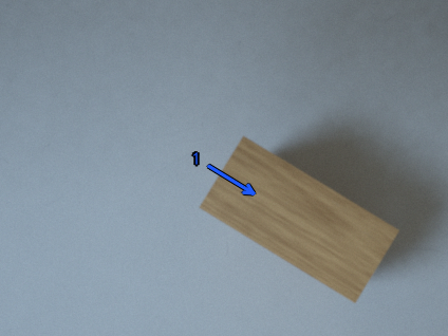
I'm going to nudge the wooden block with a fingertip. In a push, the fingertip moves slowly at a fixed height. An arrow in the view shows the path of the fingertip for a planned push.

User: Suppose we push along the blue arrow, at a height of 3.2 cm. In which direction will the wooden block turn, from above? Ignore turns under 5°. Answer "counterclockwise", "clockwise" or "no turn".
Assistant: no turn
